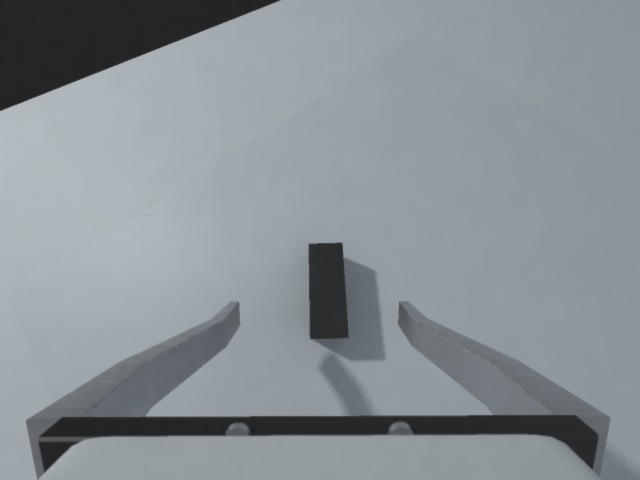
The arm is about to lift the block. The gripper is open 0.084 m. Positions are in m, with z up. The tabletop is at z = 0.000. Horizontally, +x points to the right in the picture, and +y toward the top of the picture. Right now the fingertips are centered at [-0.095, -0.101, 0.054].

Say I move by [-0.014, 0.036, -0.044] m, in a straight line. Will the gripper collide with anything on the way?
No
